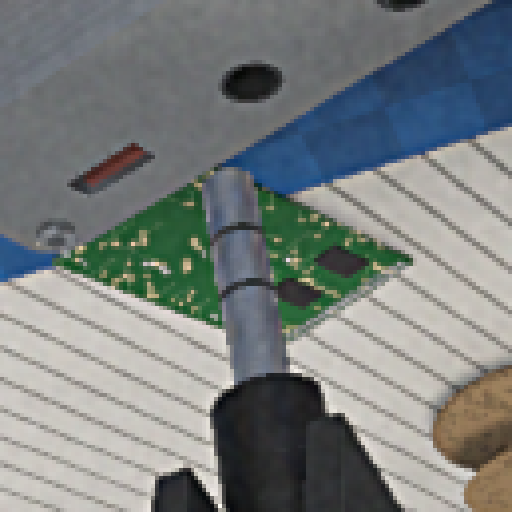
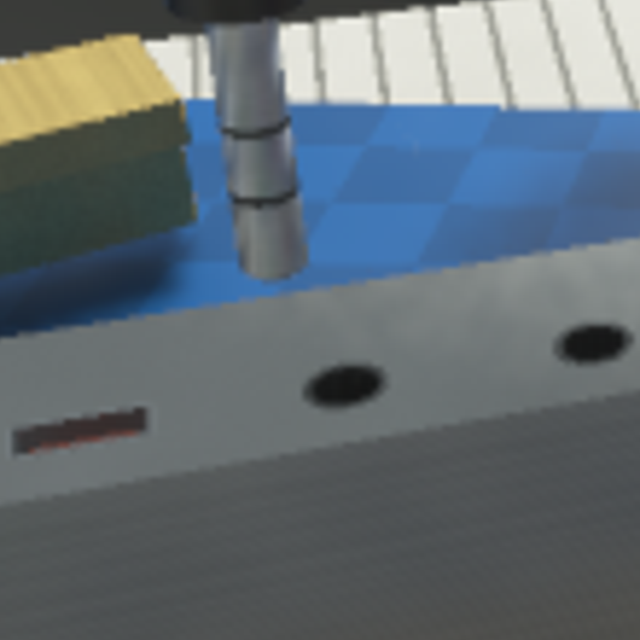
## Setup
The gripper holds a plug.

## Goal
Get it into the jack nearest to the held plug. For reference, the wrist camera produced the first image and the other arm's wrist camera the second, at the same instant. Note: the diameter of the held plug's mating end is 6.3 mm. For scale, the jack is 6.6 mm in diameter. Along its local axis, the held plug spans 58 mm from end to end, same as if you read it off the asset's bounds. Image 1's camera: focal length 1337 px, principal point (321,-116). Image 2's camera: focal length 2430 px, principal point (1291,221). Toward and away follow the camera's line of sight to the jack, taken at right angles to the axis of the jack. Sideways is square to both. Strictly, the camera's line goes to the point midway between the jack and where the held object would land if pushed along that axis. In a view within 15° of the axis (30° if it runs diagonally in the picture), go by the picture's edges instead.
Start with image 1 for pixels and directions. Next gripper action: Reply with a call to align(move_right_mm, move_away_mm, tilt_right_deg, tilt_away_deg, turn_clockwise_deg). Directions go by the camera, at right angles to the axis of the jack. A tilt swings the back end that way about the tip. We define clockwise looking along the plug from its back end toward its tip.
align(4.7, -0.9, -3, 1, 0)
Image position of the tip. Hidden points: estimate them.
(226,178)
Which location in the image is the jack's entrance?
(251,83)
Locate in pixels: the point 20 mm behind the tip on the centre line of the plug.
(252,321)
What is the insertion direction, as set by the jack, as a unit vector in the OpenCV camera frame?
[-0.15, -0.66, 0.74]
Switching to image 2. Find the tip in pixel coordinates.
(275,269)
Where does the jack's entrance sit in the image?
(345,385)
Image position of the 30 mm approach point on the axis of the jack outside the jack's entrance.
(295,128)
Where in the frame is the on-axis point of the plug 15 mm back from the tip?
(256,137)
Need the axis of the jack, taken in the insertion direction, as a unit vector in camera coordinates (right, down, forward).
[-0.04, 0.86, 0.52]
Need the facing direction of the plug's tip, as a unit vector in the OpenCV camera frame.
[-0.09, 0.86, 0.51]
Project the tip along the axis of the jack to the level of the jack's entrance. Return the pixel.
(298,383)
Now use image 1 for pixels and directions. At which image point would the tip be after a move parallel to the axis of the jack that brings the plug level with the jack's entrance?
(216,92)
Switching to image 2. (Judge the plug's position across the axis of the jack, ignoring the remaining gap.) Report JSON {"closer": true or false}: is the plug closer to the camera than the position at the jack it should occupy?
{"closer": false}
